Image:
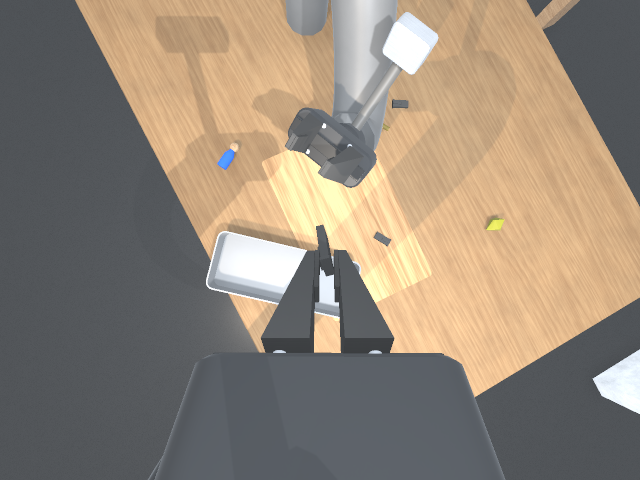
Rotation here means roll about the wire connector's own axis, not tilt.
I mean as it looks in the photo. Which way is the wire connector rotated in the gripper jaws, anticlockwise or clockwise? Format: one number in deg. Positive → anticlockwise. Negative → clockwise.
13
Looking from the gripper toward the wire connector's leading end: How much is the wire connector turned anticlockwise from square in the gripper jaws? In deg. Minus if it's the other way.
13
